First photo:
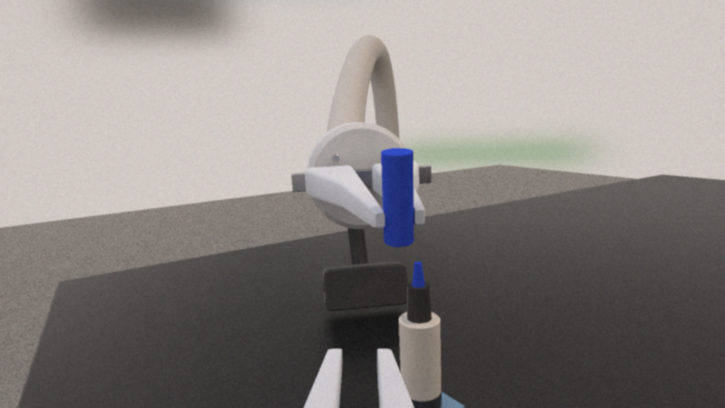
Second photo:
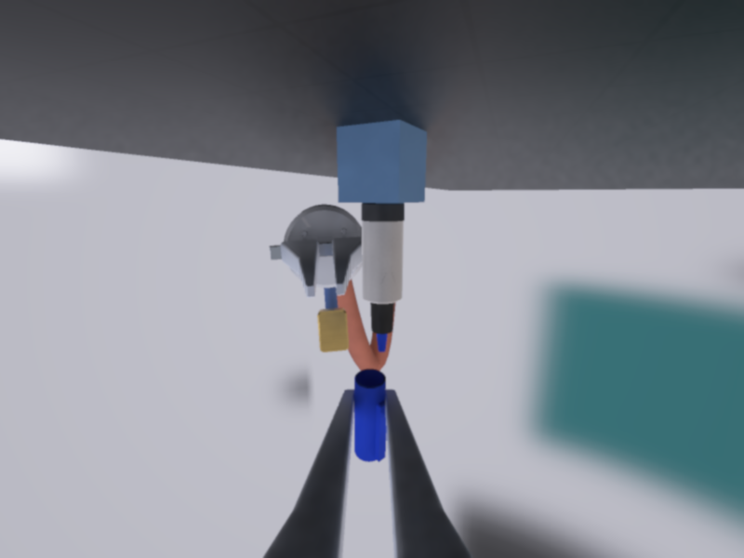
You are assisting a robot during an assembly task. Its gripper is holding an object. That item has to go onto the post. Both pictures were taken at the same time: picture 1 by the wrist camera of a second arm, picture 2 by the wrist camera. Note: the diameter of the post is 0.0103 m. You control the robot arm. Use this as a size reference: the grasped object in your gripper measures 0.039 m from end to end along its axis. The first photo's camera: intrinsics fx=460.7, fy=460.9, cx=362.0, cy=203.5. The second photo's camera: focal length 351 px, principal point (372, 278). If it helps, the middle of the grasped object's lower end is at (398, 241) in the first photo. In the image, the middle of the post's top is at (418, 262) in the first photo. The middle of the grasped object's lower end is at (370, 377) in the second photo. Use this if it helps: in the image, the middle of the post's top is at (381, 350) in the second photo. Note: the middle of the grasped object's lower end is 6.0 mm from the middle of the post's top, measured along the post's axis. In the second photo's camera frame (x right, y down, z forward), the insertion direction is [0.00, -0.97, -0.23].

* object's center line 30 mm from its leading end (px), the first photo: (397, 173)
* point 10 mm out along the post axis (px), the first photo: (417, 238)
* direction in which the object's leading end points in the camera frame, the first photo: [0.05, 0.94, 0.34]
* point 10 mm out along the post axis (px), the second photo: (381, 371)
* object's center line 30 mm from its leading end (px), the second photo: (369, 434)
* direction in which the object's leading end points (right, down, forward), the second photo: [0.02, -0.93, -0.37]
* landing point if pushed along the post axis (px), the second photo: (370, 364)
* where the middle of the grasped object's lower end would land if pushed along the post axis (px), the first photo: (399, 254)

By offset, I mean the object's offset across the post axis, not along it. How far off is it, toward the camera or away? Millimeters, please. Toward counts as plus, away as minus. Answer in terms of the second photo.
+12.9 mm

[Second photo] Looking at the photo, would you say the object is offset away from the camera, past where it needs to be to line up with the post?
No

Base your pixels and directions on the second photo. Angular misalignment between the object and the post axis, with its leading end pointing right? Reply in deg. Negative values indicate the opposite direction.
1

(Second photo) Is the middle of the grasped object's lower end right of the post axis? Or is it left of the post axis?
left

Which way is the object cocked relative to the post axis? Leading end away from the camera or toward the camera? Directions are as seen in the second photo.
toward

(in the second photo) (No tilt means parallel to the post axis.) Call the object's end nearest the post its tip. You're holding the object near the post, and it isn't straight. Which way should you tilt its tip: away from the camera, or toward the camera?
away
